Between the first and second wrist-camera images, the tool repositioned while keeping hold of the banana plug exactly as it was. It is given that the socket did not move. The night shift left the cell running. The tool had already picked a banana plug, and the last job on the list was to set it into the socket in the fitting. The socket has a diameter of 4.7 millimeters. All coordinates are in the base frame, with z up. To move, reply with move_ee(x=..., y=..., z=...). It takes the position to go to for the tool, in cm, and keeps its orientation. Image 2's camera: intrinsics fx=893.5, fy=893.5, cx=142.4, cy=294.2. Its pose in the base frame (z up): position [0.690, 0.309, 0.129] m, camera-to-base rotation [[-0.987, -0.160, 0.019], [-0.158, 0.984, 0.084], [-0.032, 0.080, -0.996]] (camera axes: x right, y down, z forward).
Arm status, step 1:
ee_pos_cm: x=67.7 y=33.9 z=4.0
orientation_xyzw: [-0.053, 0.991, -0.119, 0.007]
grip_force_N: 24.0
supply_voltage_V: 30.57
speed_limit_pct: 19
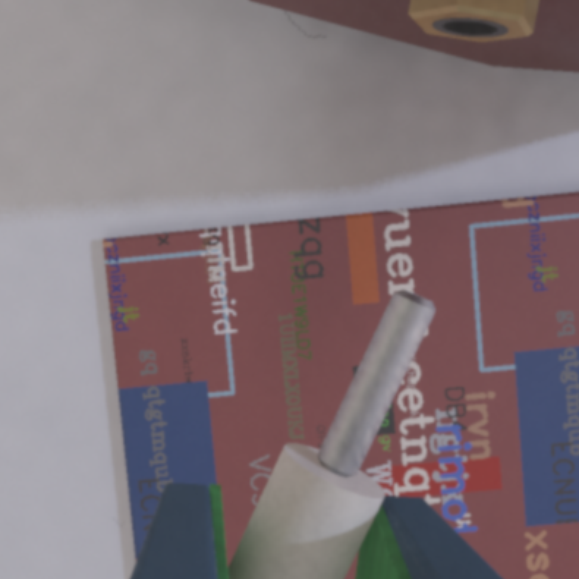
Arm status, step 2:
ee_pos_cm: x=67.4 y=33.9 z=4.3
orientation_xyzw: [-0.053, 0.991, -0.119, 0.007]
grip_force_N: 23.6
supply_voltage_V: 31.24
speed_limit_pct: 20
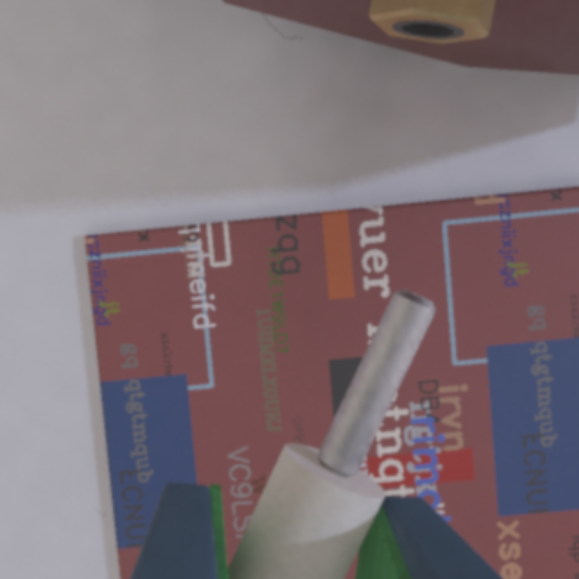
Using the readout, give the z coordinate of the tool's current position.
4.3 cm

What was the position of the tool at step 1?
x=67.7 y=33.9 z=4.0

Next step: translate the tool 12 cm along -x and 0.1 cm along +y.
move_ee(x=55.4, y=34.0, z=4.3)
